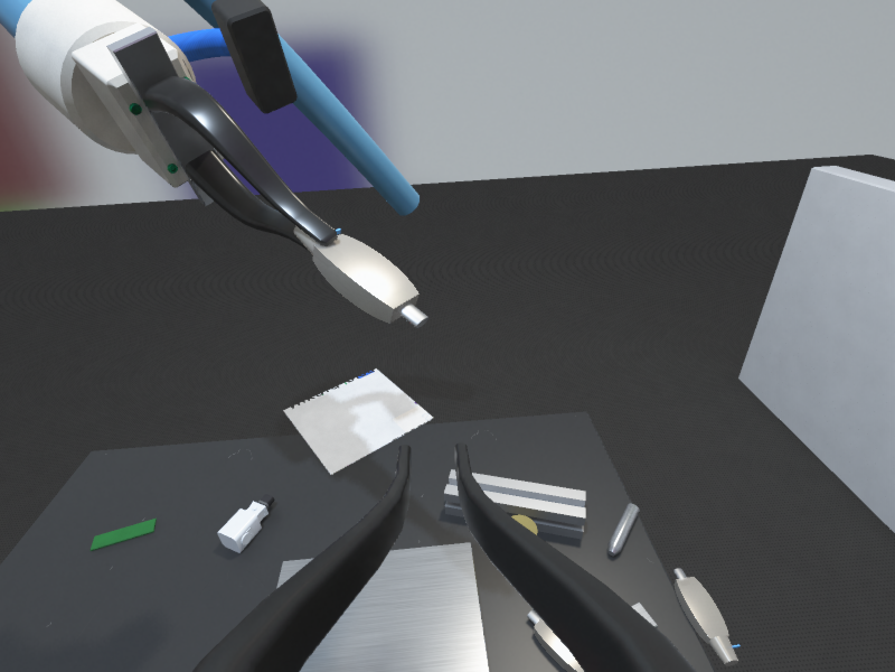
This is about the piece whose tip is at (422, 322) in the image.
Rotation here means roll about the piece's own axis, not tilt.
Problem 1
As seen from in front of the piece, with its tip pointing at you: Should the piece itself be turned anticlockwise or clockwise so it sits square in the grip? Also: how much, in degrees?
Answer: 21 degrees anticlockwise
